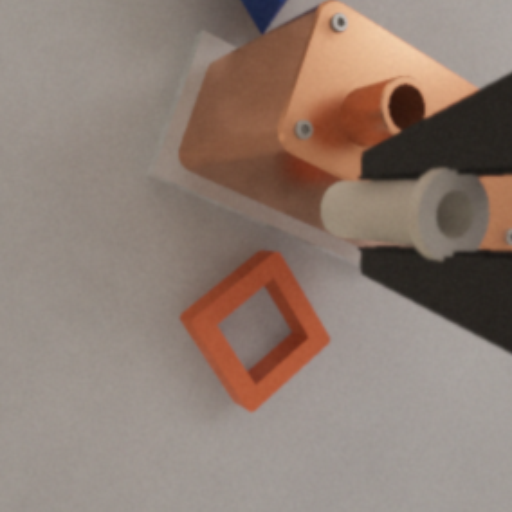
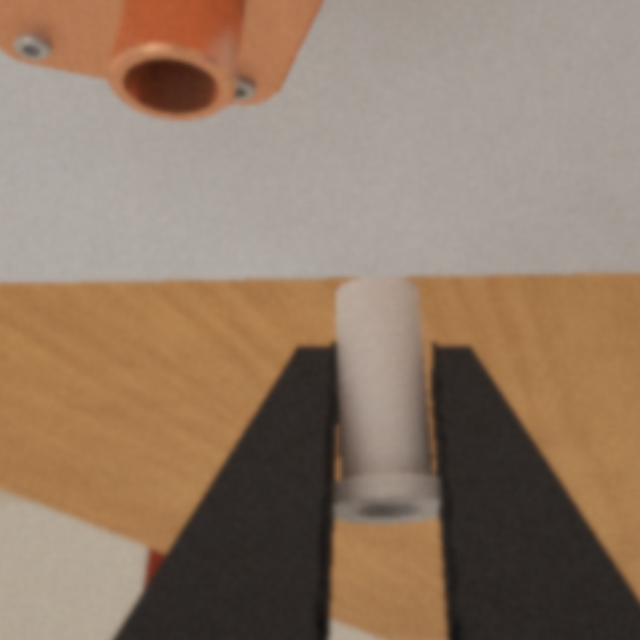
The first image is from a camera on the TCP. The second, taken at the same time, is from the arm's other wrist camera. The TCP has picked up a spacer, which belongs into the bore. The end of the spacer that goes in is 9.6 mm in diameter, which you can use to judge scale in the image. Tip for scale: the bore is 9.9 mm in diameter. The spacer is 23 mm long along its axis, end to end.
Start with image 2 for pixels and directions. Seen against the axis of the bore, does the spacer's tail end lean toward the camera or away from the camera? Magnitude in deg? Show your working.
If it were straight, the spacer would be seen about 67° from end-on
It's seen about 67° from end-on
Its tail end leans 67 - 67 = 0°
So: 0°
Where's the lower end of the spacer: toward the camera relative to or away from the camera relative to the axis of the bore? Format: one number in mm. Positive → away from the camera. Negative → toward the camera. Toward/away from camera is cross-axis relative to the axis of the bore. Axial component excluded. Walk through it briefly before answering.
Image 2: tip at (377, 293), bore at (171, 87)
Image 1: tip at (343, 209), bore at (407, 107)
Let g be the gap along the axis, d the offset away from image 2's camera, and s the offset to the right in image 2
s ≈ 24.0 mm
In image 2 it looks 20.0 mm out along the axis: 0.82 g + 0.56 d - 0.09 s = 20.0
In image 1 it looks -12.4 mm out along the axis: 0.71 g - 0.66 d - 0.25 s = -12.4
Solving: g = 11.8 mm, d = 22.3 mm
So: 22.3
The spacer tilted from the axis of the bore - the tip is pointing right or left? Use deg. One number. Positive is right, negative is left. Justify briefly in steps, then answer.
Tip at (377, 293)
20 mm back along its center line: (387, 481)
If it were straight, that would be at (379, 481)
The difference has a component of 8.0 px right
At about 9.75 px/mm, that's 8.0 / 9.75 = 0.8 mm
Its tail end leans asin(0.8 / 20) = 2° that way, so its tip points left
So: -2
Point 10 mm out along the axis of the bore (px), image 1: (447, 98)
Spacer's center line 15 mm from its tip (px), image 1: (411, 212)
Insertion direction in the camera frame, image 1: [-0.35, -0.02, 0.93]
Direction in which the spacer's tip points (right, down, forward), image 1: [-0.36, -0.06, 0.93]
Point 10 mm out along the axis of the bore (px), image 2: (157, 171)
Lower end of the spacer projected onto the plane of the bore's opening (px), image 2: (376, 203)
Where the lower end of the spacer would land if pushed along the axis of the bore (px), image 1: (303, 209)
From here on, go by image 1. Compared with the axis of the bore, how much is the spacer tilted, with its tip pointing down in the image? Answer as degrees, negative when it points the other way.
-2
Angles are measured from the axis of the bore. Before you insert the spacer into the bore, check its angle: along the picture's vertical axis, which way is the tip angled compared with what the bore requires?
Up
